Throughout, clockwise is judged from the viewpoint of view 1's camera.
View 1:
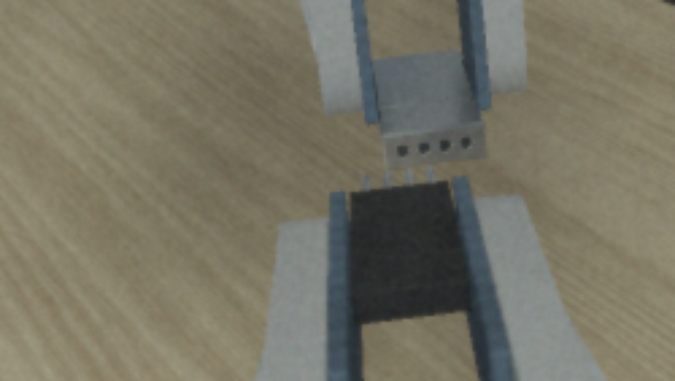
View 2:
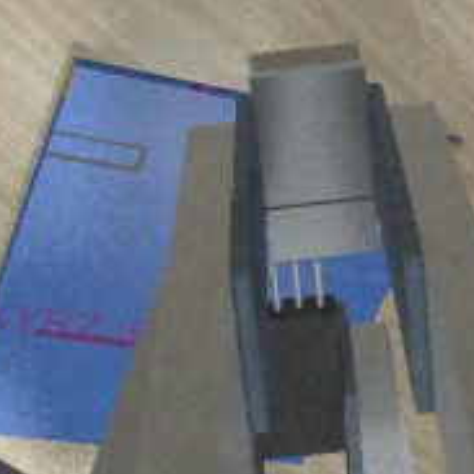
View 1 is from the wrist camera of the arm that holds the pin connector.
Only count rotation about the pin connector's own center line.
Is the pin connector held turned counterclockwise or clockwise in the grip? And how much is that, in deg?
0.0 degrees
